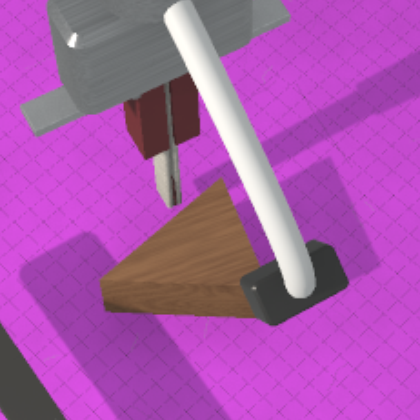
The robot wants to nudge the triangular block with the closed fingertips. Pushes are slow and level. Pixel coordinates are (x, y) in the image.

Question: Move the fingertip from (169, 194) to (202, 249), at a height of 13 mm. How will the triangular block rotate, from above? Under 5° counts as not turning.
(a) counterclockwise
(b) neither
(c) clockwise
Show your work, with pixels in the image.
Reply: In the image, it goes mostly down.
The center of mass is at (198, 263). Projected to the push's height, it's at (198, 268).
The push's line passes right of the center of mass.
Pushing down, right of the center of mass, turns it clockwise.
Answer: c
